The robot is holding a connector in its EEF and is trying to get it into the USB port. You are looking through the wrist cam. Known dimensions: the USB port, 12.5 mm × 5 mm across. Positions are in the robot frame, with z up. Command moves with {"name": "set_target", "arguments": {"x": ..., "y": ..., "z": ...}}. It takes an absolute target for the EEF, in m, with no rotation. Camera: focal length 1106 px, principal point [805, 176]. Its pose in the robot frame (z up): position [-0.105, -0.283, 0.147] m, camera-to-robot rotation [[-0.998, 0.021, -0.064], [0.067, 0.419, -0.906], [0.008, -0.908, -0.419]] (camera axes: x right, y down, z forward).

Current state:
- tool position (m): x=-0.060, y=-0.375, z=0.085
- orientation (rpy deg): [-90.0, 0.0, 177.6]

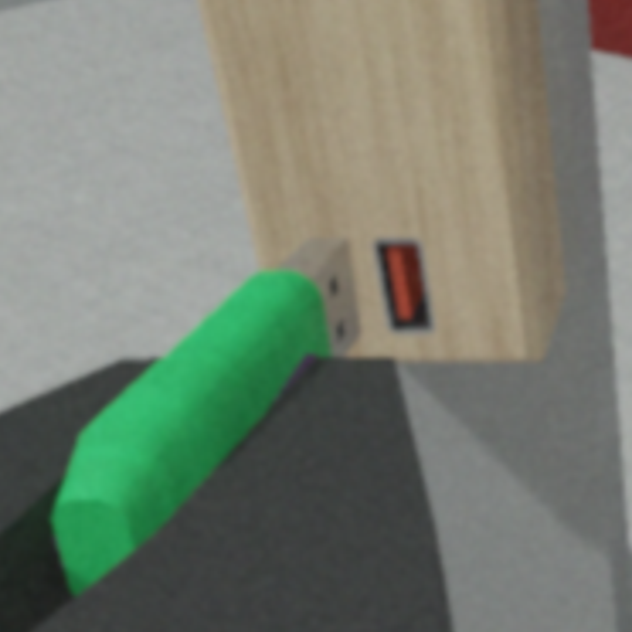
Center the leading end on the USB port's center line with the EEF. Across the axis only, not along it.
{"name": "set_target", "arguments": {"x": -0.063, "y": -0.375, "z": 0.078}}
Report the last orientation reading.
[-90.0, 0.0, 177.6]
